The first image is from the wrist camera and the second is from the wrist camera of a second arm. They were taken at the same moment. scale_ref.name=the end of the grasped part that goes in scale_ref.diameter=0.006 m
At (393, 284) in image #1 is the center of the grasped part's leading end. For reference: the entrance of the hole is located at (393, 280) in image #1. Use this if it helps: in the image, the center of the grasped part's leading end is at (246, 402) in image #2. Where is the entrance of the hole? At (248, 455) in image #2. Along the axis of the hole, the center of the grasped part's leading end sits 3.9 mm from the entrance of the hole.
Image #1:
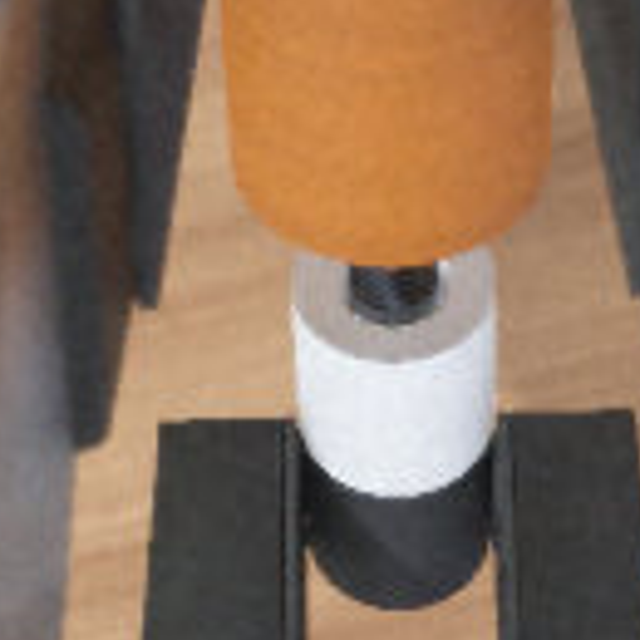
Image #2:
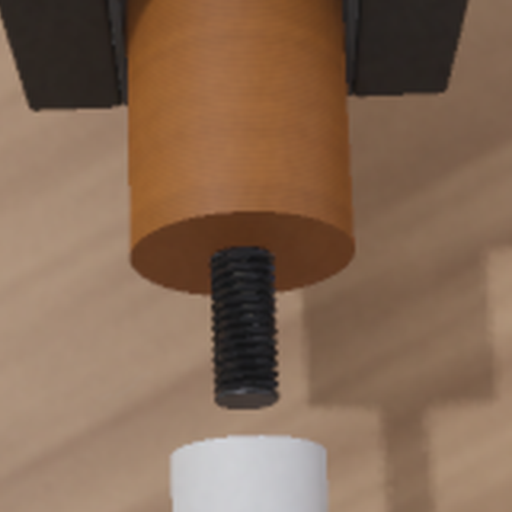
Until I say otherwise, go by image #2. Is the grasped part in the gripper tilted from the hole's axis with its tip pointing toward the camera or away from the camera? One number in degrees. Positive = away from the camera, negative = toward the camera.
0
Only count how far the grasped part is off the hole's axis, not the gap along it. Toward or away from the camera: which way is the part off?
Toward the camera
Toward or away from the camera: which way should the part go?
Away from the camera
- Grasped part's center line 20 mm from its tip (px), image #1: (388, 62)
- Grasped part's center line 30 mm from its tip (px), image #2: (236, 76)
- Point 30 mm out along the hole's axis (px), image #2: (238, 137)
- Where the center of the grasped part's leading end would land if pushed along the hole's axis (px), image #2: (248, 445)
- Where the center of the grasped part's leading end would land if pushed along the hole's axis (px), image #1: (394, 323)
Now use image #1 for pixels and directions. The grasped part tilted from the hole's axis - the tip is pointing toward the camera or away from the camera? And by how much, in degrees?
0°
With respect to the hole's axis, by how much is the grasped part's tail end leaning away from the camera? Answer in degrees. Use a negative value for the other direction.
0
